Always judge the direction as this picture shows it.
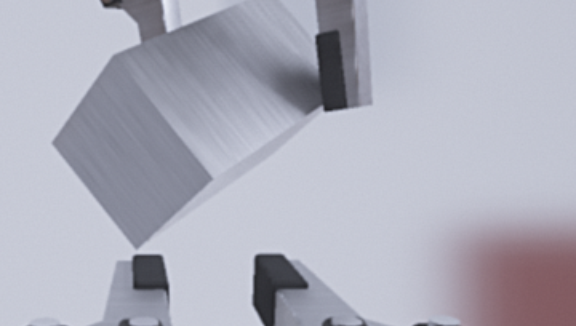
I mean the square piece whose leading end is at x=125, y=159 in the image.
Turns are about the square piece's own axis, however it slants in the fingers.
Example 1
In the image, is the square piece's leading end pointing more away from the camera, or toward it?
toward
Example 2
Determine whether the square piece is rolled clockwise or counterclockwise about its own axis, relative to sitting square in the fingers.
counterclockwise
